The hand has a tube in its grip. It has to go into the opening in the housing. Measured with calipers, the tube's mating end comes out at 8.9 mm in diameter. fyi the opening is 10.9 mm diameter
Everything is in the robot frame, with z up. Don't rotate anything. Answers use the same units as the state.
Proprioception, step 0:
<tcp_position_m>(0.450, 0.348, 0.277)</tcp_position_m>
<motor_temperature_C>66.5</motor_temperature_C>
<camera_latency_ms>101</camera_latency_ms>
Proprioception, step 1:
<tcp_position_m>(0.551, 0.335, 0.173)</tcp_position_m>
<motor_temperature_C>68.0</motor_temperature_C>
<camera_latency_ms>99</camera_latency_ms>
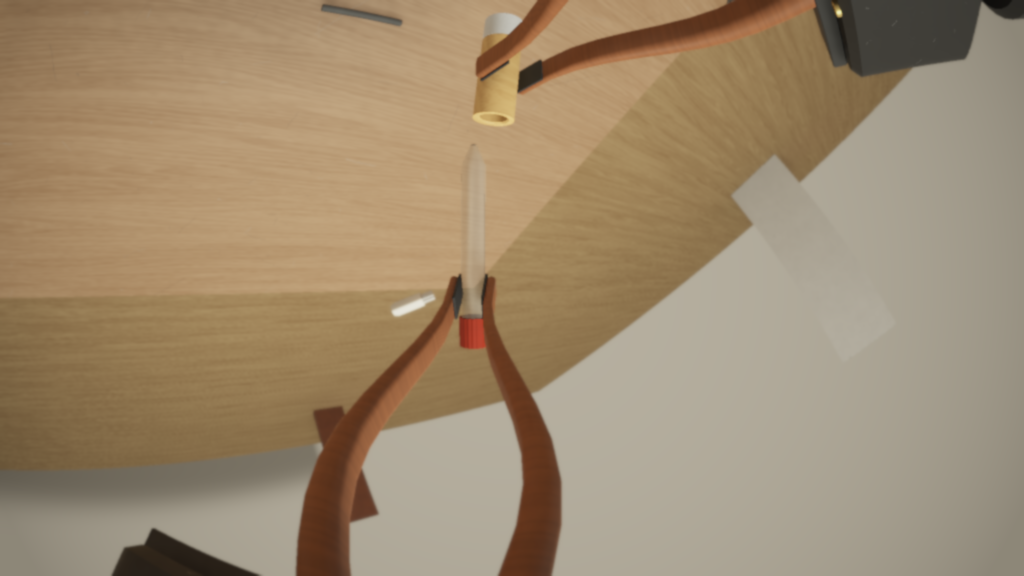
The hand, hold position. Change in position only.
(0.000, 0.000, 0.000)
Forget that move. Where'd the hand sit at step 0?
(0.450, 0.348, 0.277)
